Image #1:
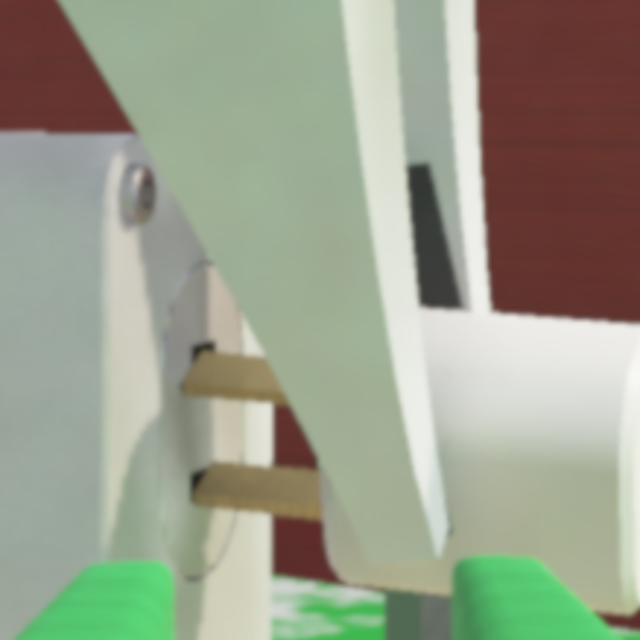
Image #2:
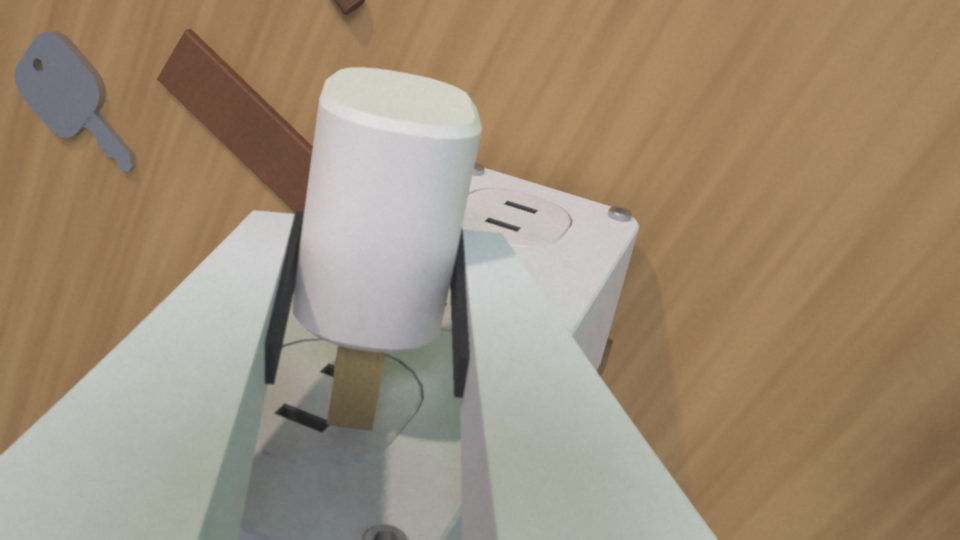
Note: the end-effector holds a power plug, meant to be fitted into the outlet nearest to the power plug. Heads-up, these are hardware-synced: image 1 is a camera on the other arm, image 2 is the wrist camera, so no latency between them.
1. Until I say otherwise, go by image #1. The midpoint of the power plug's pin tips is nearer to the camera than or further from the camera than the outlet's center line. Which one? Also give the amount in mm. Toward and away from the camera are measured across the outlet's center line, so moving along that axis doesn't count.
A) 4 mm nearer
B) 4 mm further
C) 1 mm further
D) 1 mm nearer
A

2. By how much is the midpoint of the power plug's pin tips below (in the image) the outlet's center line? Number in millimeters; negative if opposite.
+1

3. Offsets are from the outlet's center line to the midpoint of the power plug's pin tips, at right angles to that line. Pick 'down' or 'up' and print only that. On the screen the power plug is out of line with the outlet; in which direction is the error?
down

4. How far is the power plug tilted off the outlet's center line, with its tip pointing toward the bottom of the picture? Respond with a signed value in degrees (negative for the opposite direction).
-3

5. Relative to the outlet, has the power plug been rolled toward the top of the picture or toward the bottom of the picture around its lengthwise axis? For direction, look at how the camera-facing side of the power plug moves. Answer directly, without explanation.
down
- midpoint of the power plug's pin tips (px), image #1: (195, 428)
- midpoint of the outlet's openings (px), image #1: (203, 420)
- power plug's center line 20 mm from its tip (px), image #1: (389, 446)
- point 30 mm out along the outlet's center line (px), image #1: (494, 431)
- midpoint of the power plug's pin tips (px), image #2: (351, 401)
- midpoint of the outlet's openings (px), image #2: (325, 396)
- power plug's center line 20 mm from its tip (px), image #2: (372, 277)
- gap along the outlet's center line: 1 mm
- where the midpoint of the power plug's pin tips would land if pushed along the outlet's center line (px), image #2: (351, 404)
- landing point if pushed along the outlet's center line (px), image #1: (190, 428)

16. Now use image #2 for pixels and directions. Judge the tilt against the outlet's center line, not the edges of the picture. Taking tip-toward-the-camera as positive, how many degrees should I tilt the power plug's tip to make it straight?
-3 degrees

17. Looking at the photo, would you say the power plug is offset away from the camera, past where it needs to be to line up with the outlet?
No

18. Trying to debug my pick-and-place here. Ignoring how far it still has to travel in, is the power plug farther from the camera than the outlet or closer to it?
Closer
